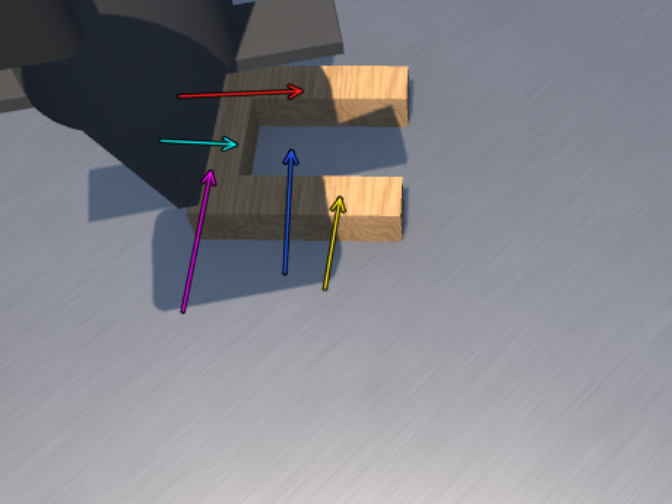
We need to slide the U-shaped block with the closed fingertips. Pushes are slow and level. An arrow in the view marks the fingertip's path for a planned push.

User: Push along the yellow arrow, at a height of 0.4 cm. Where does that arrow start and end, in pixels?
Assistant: From (324, 288) to (339, 198)

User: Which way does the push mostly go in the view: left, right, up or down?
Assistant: up

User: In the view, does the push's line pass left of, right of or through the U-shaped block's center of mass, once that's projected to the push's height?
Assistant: Right of it

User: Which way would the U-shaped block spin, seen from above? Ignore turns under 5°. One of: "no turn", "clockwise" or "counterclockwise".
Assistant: counterclockwise
